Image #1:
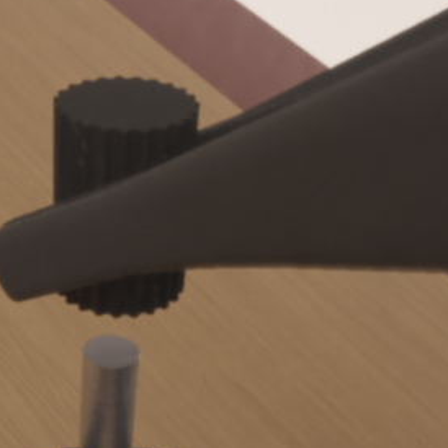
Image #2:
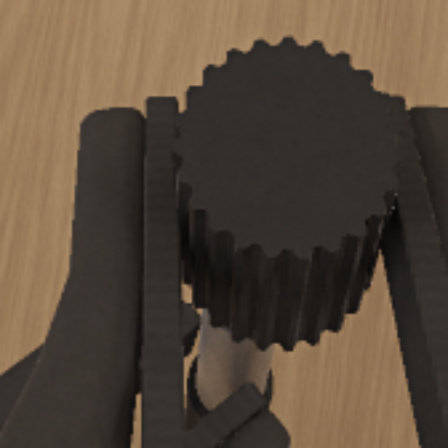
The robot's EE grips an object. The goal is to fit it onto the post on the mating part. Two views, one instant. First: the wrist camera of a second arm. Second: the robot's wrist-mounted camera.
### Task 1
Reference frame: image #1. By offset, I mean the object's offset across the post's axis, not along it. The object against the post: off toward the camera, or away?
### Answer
away
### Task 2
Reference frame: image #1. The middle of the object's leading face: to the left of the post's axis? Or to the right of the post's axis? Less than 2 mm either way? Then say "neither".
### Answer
neither
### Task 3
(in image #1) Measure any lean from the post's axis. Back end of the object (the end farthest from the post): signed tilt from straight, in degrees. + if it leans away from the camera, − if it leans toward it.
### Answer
-2°
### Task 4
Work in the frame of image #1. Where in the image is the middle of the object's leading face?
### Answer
(118,280)
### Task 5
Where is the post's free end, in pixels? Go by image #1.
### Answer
(111,351)
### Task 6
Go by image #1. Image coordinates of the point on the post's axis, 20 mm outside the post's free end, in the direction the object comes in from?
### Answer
(120,195)
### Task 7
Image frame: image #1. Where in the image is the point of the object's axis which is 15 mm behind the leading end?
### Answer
(123,161)
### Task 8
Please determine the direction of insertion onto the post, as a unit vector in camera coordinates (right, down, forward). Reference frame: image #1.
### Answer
[-0.02, 0.87, 0.49]
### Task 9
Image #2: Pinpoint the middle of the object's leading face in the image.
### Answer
(276,250)
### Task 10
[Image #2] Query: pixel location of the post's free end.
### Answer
(244,294)
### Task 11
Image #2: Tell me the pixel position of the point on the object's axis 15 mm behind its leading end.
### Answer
(283,180)
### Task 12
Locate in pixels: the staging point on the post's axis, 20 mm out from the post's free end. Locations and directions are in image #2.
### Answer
(258,208)
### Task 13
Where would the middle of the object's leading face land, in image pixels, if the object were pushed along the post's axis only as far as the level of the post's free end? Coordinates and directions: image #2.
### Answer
(269,283)
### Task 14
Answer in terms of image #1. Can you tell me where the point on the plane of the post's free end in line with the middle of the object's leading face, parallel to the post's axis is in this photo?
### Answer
(114,340)
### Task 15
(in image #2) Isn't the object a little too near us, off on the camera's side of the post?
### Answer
No
